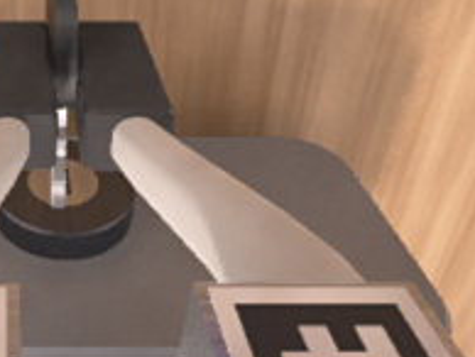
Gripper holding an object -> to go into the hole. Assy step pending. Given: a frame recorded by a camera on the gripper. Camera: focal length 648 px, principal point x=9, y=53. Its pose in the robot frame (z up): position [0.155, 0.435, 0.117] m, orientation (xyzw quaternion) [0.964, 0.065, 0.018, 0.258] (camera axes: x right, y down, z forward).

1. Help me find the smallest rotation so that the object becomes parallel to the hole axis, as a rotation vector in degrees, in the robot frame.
[9, 1, -1]
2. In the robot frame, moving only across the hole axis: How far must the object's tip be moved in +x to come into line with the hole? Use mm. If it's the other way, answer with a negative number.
1.6
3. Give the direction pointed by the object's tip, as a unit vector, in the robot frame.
[0.15, -0.98, 0.16]
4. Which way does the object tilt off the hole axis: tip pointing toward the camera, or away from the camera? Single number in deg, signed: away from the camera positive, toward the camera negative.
-9
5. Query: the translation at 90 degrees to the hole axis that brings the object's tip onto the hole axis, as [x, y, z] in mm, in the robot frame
[1.6, 0.2, -9.1]
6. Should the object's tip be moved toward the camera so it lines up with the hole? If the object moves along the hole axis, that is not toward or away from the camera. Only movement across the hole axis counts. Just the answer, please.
No
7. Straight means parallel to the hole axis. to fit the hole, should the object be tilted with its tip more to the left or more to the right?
left
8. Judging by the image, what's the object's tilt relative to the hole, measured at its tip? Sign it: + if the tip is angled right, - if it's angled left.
2°
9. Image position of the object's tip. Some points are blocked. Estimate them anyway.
x=57, y=204
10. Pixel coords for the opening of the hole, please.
x=62, y=181
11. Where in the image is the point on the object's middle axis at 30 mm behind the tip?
x=59, y=31
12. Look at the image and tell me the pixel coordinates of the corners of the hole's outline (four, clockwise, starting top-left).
x=55, y=169, x=67, y=169, x=70, y=194, x=57, y=194
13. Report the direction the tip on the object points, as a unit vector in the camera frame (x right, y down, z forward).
[0.02, 0.94, 0.35]
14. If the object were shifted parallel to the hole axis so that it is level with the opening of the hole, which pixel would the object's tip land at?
x=57, y=218
